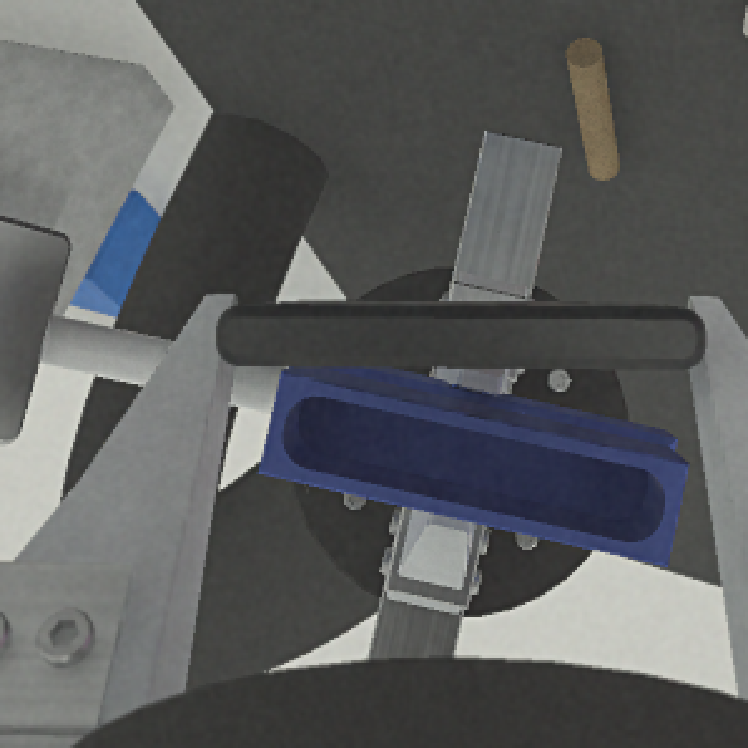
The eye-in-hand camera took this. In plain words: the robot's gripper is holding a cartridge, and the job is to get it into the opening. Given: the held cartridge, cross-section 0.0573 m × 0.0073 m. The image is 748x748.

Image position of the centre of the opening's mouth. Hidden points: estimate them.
(473, 468)

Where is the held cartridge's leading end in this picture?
(469, 324)

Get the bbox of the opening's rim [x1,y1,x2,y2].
[284, 396, 663, 542]

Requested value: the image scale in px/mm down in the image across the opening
6.4

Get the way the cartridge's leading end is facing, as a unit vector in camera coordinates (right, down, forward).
[0.05, 0.07, 1.00]

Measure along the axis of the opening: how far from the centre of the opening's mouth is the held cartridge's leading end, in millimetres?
Hard to tell from nearly end-on: probably 0 to 13 mm. A look from the side would settle it.

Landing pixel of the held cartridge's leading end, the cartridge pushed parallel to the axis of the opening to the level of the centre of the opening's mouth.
(469, 323)

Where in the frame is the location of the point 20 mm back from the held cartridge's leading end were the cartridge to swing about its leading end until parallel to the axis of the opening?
(470, 330)

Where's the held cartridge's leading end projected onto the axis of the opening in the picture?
(473, 475)

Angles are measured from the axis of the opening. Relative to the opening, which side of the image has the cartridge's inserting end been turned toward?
Right

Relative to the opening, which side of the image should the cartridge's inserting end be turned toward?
Left

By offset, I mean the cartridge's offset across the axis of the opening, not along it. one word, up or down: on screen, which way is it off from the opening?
up

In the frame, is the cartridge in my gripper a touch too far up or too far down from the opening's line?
up

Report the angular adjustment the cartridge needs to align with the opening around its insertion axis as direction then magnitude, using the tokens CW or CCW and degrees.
CW 12

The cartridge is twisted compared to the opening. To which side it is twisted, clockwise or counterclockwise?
Counterclockwise

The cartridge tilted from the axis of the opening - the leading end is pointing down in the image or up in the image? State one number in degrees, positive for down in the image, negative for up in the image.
0
